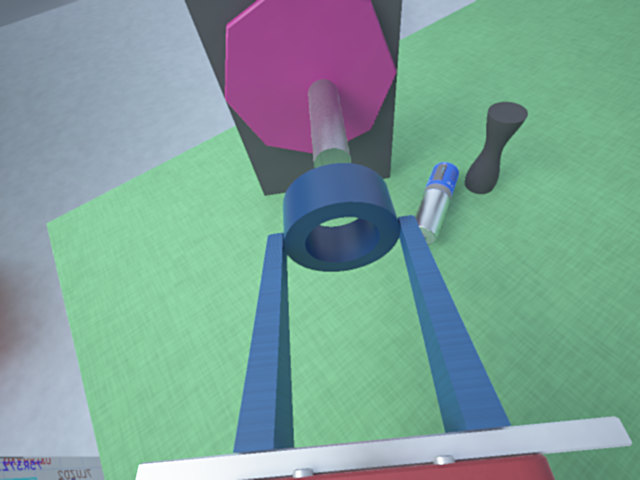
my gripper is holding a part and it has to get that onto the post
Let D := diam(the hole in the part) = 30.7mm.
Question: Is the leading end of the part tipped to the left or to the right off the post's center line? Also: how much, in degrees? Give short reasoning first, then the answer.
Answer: Leading end at [335, 204]
20 mm back along its center line: [342, 240]
If it were straight, that would be at [340, 240]
The difference has a component of 1.6 px to the right
At about 2.45 px/mm, that's 1.6 / 2.45 = 0.7 mm
Its tail end leans asin(0.7 / 20) = 2° that way, so its leading end points to the left
=> 2 degrees left
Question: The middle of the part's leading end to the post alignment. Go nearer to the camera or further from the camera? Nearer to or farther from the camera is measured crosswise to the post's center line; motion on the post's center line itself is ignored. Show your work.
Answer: Leading end at [335, 204], post at [332, 163]
Gap along the axis ≈ 34.1 mm
Pushed straight on, it lands at [329, 154]
Its miss has a component of 8.9 px nearer to the camera
Scale that way ≈ 1.52 px/mm
Offset = 8.9 / 1.52 = 5.9 mm
=> further
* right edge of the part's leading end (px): [388, 195]
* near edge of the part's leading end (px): [330, 163]
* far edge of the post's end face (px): [334, 177]
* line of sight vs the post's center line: 41 degrees
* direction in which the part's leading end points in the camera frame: [-0.11, -0.80, 0.59]
